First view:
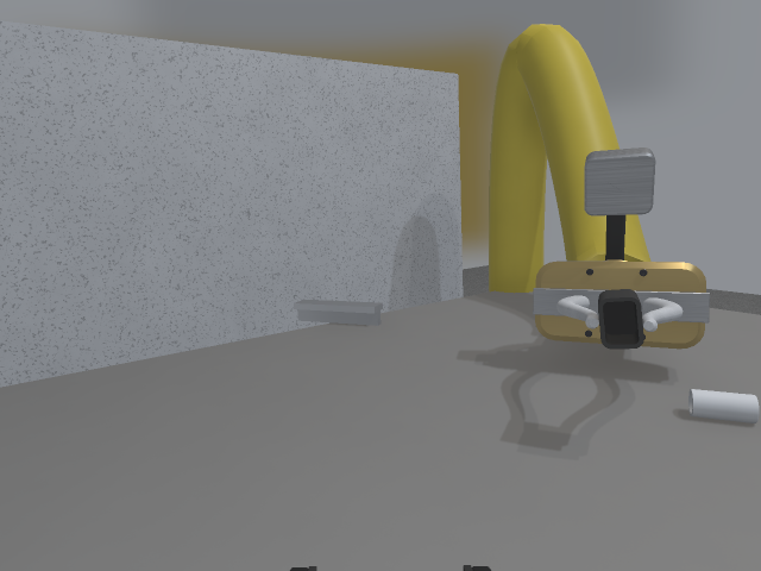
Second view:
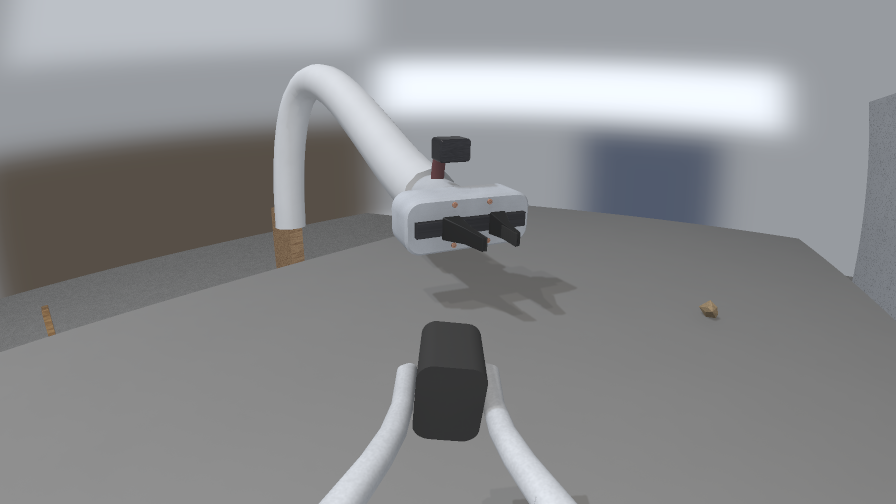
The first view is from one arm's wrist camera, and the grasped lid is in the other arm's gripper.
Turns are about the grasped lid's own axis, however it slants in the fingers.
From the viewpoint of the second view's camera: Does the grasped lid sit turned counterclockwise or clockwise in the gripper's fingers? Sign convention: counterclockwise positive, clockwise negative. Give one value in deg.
-6

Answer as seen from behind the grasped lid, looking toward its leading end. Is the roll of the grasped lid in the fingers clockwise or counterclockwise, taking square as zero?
Clockwise
